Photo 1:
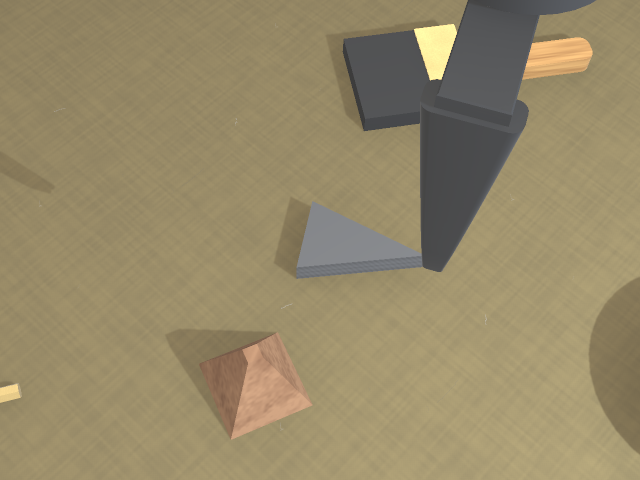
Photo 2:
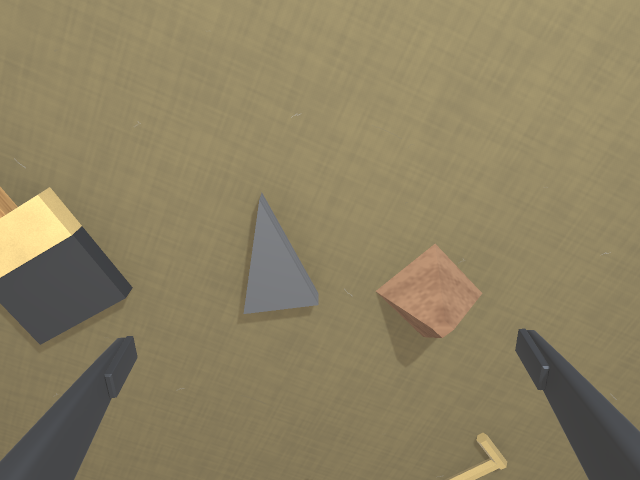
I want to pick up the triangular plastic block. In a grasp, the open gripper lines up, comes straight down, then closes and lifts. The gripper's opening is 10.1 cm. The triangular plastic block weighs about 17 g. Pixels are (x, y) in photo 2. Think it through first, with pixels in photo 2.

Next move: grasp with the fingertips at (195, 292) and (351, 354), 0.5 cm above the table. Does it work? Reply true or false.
Way in: clear.
The fingers overlap it by 0.8 cm from their tips.
They only catch its edge, so the first finger pushes it aside.
Answer: false
